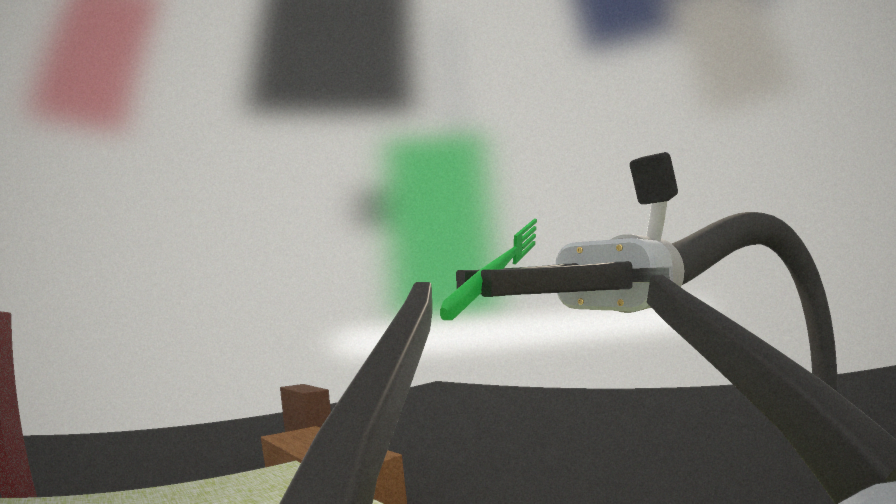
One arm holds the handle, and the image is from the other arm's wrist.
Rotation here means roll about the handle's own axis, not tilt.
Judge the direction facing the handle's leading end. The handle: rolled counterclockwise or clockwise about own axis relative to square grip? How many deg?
19.6° clockwise
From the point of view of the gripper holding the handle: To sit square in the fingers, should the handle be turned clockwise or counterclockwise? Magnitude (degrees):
19.6° clockwise
